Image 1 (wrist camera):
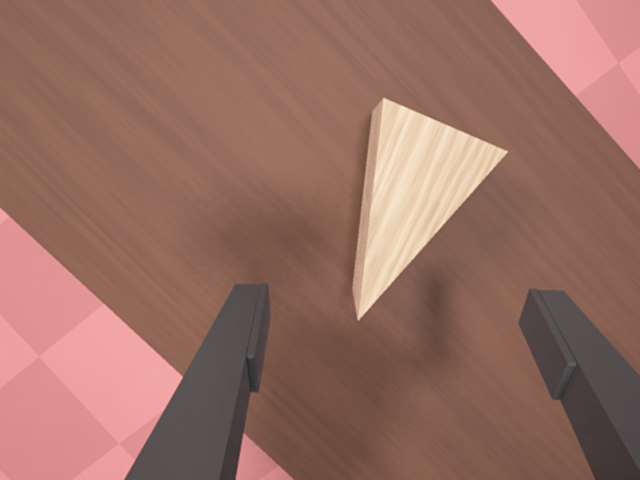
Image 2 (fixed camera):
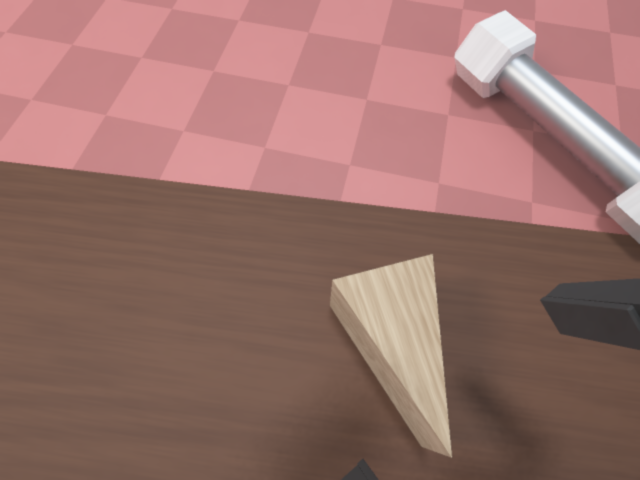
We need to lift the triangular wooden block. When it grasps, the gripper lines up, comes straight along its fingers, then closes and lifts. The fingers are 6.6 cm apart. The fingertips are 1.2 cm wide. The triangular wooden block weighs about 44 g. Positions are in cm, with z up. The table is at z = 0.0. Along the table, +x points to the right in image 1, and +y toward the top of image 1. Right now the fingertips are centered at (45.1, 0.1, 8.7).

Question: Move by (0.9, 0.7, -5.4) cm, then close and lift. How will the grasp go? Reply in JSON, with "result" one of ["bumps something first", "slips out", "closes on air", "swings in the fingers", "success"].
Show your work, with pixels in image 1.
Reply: Open fingertips: (312, 239) and (491, 242)
Their height above the table: 3.3 cm
Way in: clear.
The fingers overlap it by 1.4 cm from their tips.
Width at the pads: 2.3 cm
Once gripped, the pads press on it about 15° from head-on.
Weight: about 44 g
Center of mass: (405, 189)
The pads can hold that.
Answer: {"result": "success"}

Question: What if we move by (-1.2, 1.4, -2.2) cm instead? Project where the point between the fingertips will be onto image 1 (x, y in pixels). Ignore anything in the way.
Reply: (347, 235)

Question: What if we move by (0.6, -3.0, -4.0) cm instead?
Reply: (395, 350)

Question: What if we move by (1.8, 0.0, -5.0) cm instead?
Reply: (427, 262)

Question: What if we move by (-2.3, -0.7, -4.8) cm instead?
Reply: (313, 283)
